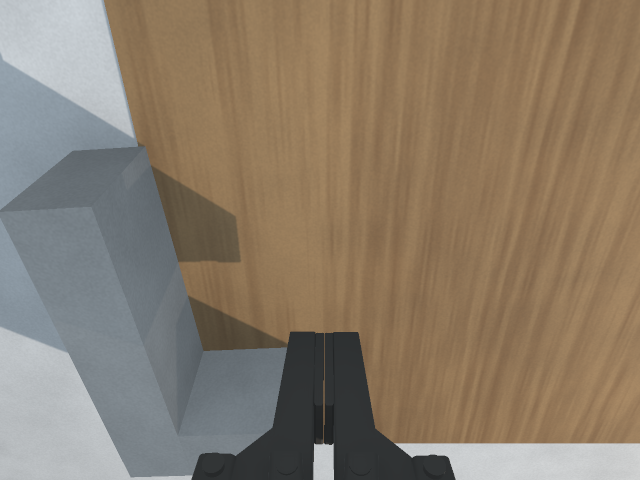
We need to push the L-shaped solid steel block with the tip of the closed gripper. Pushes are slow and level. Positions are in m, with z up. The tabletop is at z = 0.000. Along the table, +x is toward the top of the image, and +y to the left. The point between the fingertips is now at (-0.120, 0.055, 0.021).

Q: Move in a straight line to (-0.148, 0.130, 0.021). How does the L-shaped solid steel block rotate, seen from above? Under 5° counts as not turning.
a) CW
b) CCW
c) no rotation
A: a
